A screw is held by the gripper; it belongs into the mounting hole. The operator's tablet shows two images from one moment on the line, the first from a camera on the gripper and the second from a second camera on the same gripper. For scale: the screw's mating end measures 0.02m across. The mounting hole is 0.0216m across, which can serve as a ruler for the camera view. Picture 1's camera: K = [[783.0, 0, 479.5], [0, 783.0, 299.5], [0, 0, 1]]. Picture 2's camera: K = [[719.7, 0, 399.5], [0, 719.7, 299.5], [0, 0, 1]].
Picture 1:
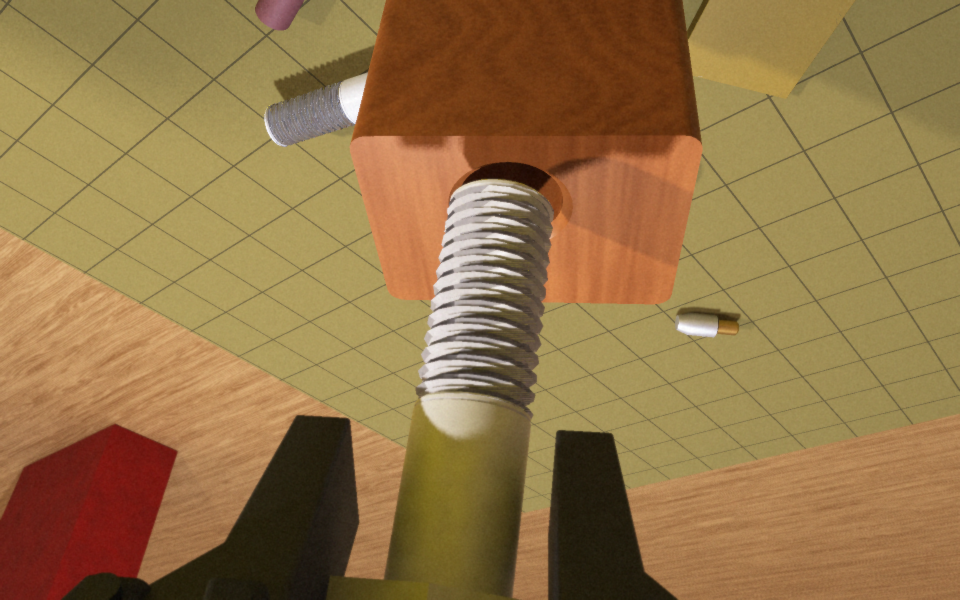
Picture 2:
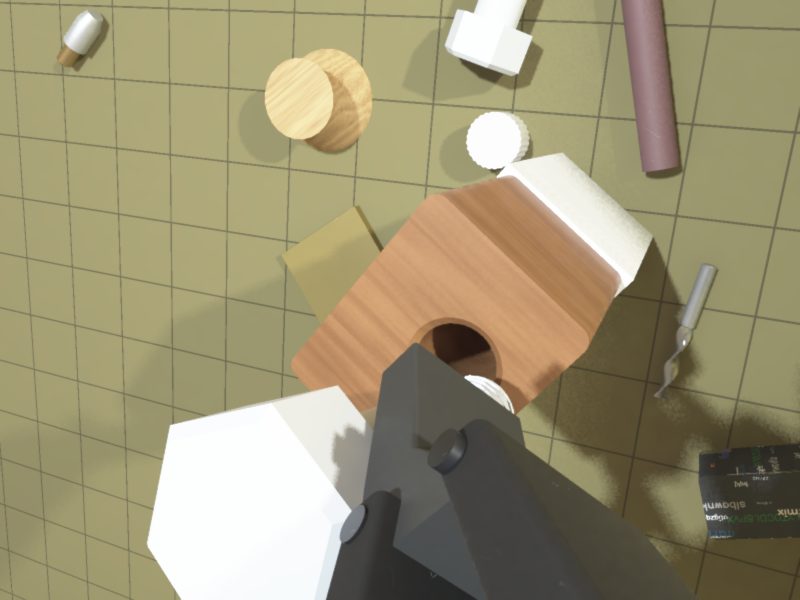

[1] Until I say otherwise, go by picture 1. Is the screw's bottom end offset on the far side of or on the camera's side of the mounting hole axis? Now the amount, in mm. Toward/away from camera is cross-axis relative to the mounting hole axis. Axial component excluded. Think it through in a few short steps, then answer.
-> Picture 1: leading end at (501, 206), mounting hole at (510, 207)
Picture 2: leading end at (476, 416), mounting hole at (452, 366)
Let g be the gap along the axis, d the offset away from picture 1's camera, and s the offset to the right in picture 1
s ≈ -1.7 mm
In picture 1 it looks 0.0 mm out along the axis: 0.73 g + 0.68 d = 0.0
In picture 2 it looks 12.1 mm across the axis (down is positive): -1.0 d - 0.07 s = 12.1
Solving: g = 11.2 mm, d = -12.0 mm
Final answer: Camera's side, 12.0 mm
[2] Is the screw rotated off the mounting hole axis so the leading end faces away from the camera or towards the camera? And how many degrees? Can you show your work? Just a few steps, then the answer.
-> If it were straight, the screw would be seen about 47° from end-on
It's seen about 58° from end-on
Its back end leans 58 - 47 = 11° away from the camera, so its leading end points towards the camera
Final answer: Towards, 11°
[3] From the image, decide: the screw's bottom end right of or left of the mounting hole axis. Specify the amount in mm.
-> Left, 1.7 mm
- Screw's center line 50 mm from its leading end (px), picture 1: (463, 475)
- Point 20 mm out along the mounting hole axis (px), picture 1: (505, 284)
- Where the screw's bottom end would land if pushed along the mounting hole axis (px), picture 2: (489, 399)
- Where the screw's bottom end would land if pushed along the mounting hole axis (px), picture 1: (504, 164)
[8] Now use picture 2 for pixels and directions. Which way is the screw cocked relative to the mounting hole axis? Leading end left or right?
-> Right
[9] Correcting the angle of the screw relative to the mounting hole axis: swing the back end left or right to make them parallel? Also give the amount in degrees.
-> Right, 5°
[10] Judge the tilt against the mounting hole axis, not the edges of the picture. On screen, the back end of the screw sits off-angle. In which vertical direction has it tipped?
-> Up
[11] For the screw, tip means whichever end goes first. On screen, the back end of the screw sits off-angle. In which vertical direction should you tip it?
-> Down
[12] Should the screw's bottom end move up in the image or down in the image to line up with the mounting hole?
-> Up
